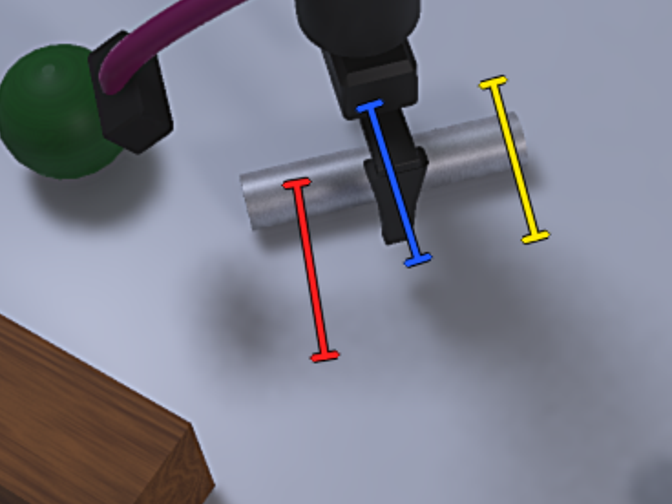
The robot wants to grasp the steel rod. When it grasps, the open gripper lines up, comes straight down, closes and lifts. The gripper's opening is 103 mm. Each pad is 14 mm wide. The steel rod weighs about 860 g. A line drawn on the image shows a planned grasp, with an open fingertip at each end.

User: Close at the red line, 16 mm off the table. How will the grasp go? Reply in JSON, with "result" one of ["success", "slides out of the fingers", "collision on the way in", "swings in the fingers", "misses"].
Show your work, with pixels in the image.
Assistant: Open fingertips: (296, 183) and (324, 356)
Way in: a finger hits the steel rod at (307, 166).
Answer: {"result": "collision on the way in"}
